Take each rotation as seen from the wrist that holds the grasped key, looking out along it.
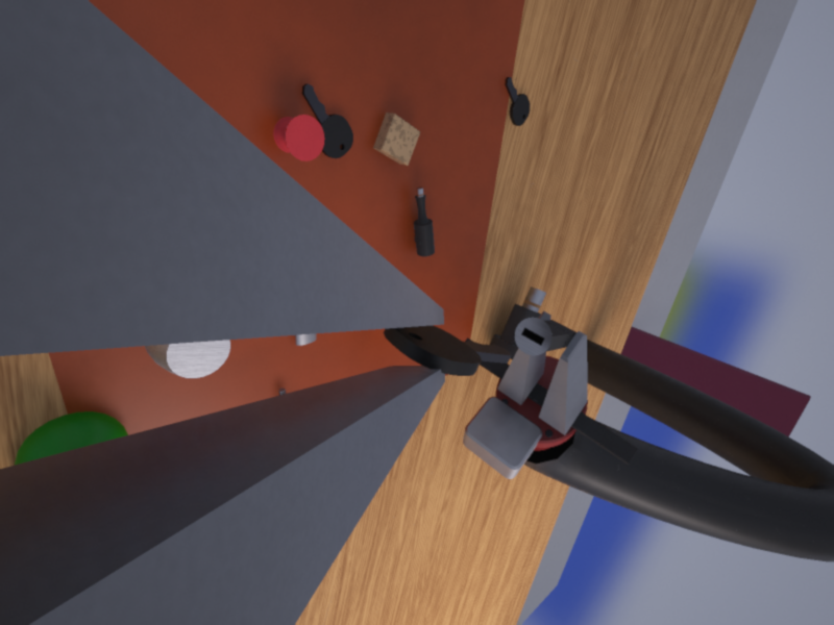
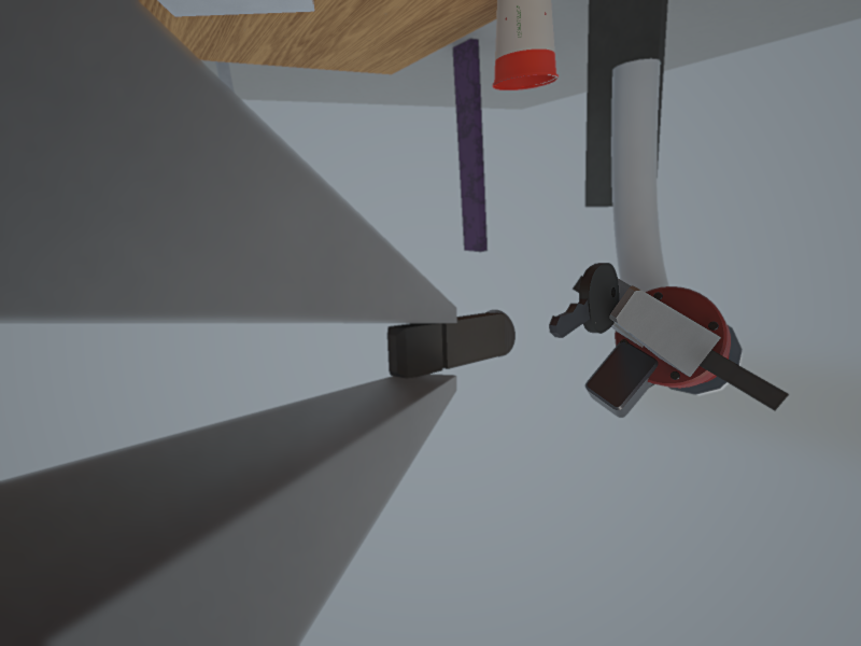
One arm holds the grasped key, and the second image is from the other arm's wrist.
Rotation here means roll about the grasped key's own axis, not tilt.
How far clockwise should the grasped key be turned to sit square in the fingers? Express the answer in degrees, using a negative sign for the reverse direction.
-27
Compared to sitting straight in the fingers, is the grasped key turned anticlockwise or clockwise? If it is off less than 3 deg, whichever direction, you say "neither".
clockwise
